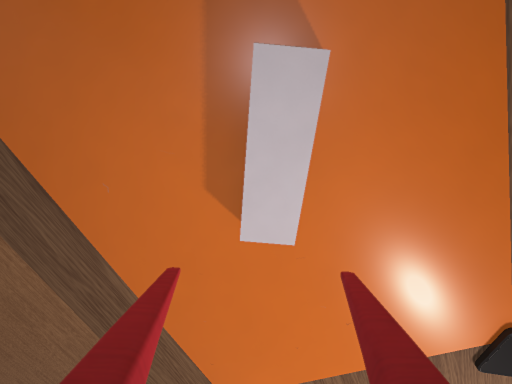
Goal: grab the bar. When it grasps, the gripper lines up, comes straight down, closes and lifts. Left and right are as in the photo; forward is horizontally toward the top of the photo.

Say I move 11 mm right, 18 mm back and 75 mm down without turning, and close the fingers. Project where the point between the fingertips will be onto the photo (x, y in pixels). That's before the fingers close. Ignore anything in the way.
(275, 220)

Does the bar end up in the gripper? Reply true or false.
true

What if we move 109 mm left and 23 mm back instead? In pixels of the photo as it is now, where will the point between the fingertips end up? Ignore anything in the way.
(67, 297)

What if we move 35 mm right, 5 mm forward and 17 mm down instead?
(322, 245)

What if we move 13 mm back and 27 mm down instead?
(260, 255)

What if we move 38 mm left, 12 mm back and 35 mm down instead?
(202, 245)

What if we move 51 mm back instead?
(259, 335)

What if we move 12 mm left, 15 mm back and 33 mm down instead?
(241, 252)

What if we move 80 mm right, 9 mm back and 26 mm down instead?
(392, 253)
